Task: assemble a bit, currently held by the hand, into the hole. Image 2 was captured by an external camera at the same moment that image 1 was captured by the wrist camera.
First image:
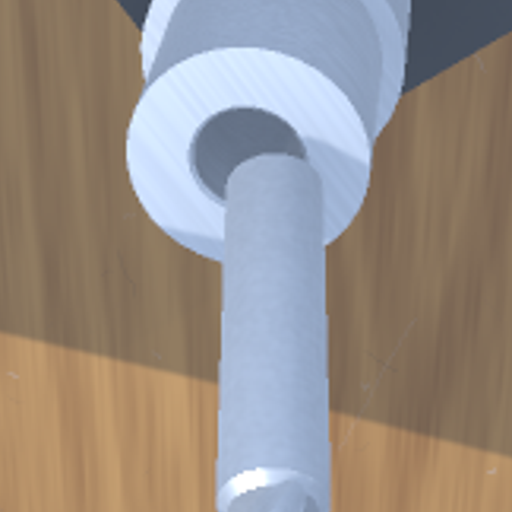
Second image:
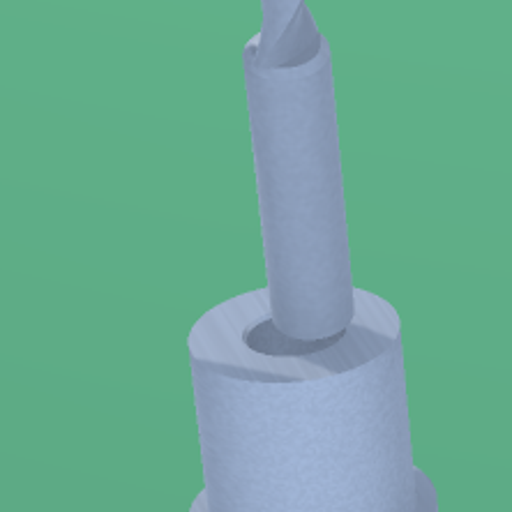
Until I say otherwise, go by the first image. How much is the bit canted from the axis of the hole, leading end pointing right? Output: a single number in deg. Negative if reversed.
-8.2
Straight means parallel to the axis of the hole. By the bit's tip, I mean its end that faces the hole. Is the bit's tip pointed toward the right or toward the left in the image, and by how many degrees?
Toward the left, 8.2°
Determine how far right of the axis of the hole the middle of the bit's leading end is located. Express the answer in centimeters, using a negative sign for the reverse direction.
0.25
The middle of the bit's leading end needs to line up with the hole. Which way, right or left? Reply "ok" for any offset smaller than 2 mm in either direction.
Left
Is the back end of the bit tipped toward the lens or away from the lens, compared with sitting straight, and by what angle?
Away from the lens, 12.6°
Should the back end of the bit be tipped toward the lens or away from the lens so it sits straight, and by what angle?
Toward the lens, 12.6°
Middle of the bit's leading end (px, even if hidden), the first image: (274, 183)
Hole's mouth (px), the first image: (247, 160)
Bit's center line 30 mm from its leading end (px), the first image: (273, 481)
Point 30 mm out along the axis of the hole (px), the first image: (196, 371)
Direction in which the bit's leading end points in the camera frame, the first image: [0.00, -0.70, 0.71]
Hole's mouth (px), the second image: (294, 331)
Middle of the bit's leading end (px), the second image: (313, 317)
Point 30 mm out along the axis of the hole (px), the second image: (263, 40)
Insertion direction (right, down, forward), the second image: [0.07, 0.87, 0.48]
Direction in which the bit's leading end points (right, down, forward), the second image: [0.04, 0.72, 0.69]
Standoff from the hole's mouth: 0.21 cm
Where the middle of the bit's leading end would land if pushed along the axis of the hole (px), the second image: (315, 337)
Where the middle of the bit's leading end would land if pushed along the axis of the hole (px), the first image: (277, 171)
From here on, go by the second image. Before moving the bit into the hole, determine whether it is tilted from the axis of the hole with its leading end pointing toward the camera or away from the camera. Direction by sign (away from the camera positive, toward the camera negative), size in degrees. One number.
15.0
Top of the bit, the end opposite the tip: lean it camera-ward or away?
Away
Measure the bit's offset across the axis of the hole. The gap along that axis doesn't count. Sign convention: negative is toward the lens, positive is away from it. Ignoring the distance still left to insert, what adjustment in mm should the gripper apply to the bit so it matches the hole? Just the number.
1.7
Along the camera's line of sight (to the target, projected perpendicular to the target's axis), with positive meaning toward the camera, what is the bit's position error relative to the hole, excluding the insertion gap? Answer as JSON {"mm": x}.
{"mm": 1.7}
